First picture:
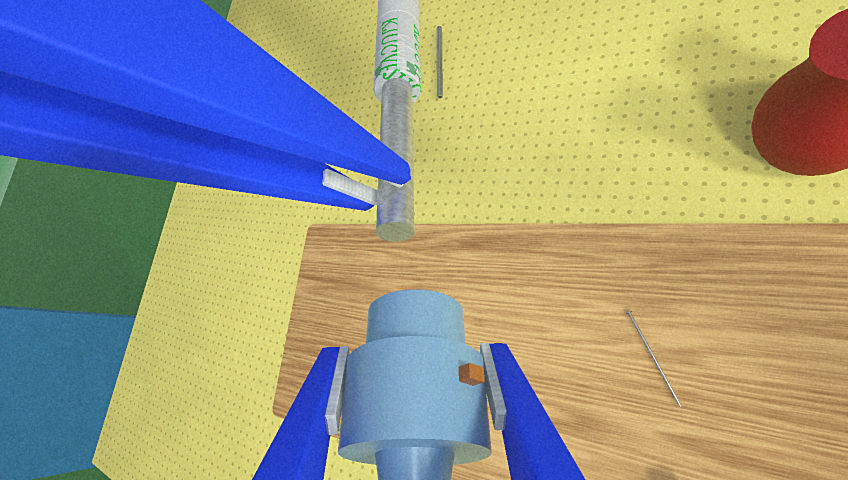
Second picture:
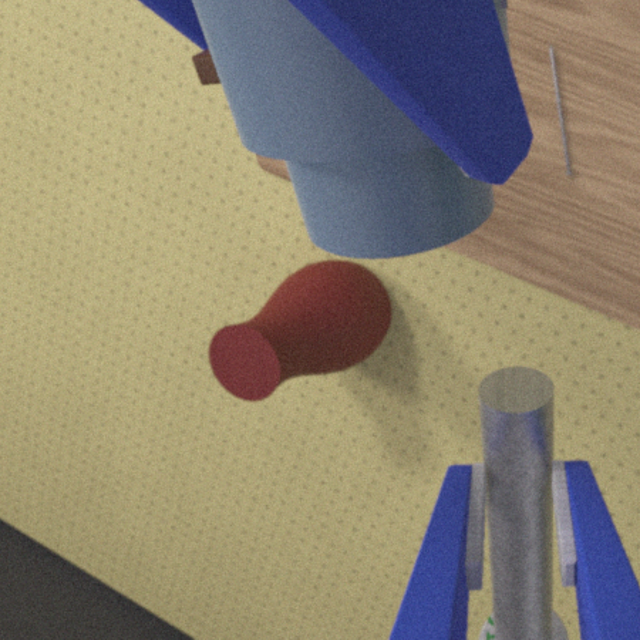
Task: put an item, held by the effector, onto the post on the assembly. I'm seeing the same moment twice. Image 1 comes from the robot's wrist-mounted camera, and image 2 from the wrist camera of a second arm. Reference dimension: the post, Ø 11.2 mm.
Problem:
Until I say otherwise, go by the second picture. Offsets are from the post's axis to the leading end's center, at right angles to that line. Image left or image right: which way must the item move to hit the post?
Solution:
Image right
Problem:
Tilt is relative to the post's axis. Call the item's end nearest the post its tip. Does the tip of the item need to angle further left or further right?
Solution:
Further left
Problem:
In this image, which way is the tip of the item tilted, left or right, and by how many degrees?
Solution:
Right, 4 degrees
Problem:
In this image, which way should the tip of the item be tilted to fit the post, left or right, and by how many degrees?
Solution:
Left, 4 degrees
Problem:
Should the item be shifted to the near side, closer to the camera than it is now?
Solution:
No
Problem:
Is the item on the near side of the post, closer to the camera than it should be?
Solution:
Yes
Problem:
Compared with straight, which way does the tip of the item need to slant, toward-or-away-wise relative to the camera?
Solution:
Toward the camera
